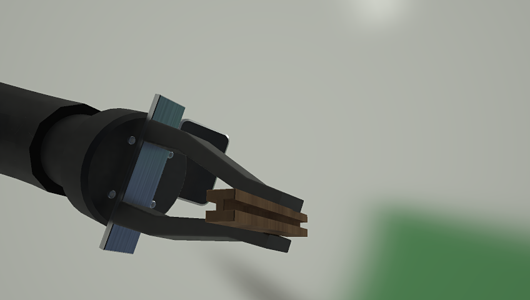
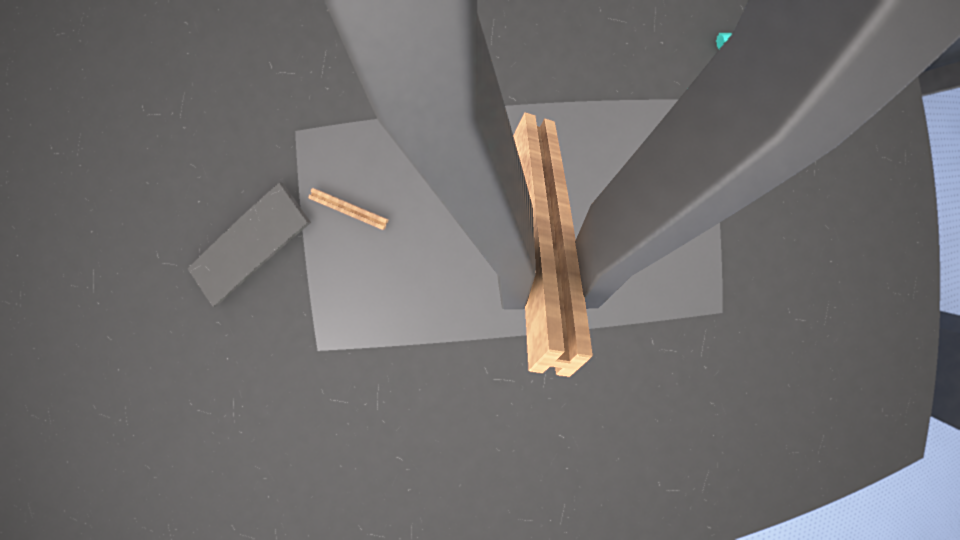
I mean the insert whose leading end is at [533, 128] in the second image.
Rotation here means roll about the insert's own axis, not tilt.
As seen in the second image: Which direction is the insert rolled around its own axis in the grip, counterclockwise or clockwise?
Clockwise
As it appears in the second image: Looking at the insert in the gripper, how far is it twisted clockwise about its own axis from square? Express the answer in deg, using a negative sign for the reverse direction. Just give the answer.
18.8
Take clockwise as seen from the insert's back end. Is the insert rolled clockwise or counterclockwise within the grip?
Clockwise
